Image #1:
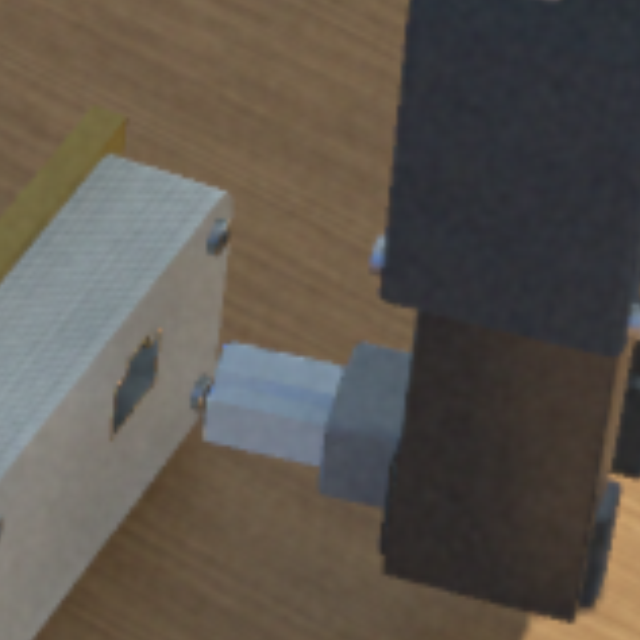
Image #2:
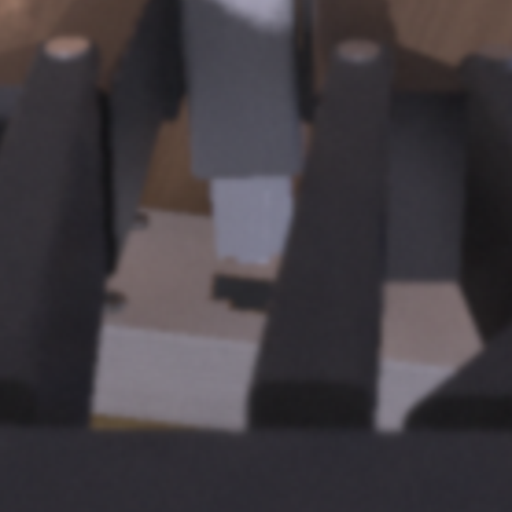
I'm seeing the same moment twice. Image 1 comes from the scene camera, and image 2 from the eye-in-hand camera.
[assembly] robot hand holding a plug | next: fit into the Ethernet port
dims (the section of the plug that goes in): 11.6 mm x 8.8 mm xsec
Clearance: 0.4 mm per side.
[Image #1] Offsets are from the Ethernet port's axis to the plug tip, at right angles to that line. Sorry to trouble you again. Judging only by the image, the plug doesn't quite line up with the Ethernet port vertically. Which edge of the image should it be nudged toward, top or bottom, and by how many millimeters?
Bottom, 2.7 mm

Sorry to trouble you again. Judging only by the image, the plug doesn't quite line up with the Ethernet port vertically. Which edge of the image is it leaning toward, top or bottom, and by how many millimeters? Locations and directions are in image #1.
Top, 2.7 mm

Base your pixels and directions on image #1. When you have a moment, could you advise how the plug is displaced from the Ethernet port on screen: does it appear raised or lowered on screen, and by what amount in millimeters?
Raised, 2.7 mm

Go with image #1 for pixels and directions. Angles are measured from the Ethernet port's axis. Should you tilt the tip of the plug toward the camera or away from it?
away

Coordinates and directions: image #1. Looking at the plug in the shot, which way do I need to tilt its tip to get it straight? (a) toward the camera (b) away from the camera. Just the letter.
b

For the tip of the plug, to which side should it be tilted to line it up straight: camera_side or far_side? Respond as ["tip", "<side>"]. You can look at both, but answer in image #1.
["tip", "far_side"]

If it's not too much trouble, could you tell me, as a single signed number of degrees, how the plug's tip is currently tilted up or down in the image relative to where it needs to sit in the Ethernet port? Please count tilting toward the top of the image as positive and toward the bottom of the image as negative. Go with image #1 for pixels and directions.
-7°

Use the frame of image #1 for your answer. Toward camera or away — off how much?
1.7 mm toward the camera.

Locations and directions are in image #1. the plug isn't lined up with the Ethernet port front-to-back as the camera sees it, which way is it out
forward, toward the camera

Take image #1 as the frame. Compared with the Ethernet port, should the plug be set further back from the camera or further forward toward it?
Further back
